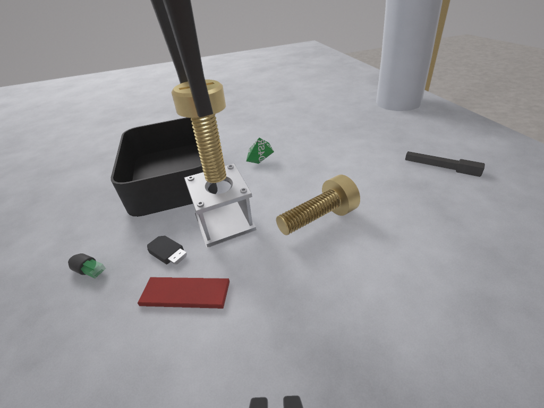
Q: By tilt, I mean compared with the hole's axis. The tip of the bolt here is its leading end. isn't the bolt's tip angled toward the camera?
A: yes

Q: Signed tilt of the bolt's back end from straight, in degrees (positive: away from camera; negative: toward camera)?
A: +7°

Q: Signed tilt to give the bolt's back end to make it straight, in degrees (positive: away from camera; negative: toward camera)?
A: -7°

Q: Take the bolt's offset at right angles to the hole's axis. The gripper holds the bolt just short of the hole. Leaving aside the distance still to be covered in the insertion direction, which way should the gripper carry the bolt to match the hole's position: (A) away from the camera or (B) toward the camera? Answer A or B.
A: B

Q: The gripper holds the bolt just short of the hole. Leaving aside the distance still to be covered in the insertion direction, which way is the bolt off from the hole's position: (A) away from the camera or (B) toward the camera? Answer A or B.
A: A

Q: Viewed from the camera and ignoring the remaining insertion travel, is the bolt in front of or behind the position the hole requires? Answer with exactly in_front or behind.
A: behind
